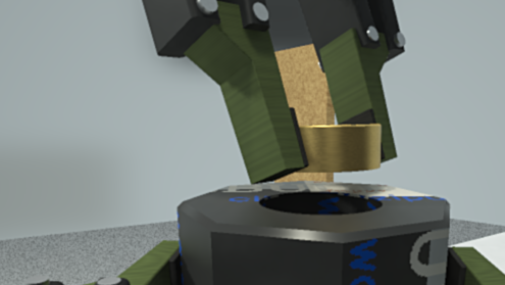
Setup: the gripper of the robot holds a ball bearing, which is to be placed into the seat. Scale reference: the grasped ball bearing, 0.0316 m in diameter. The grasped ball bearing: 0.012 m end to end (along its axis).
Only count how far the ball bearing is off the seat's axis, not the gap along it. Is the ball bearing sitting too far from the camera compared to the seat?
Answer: Yes
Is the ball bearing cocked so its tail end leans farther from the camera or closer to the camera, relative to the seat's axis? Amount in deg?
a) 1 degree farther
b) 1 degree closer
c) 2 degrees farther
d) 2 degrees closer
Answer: c
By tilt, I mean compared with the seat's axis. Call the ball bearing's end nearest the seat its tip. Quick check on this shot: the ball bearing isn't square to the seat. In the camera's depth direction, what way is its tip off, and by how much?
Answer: Toward the camera, 2°
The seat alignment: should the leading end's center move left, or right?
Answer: Left
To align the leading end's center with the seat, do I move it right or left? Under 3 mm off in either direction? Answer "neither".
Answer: neither
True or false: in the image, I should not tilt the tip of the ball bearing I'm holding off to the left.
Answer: False
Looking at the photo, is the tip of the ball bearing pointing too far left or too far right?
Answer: It's pointing too far right.
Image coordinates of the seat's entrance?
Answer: (320, 201)
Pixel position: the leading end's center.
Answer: (326, 167)
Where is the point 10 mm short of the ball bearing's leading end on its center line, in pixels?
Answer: (326, 132)
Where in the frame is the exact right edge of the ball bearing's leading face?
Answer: (380, 166)
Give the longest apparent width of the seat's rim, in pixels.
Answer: 123
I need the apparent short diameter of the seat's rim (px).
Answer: 24
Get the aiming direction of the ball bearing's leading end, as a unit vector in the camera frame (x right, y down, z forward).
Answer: [0.02, 0.97, 0.25]
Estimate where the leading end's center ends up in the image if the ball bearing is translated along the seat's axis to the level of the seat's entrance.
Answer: (326, 189)
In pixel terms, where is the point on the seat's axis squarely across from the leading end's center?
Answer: (321, 176)
